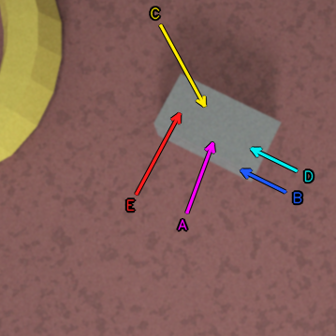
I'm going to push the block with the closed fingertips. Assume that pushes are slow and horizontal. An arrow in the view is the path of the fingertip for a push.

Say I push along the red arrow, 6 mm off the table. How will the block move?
It slides, and turns clockwise by about 30° (seen from above).
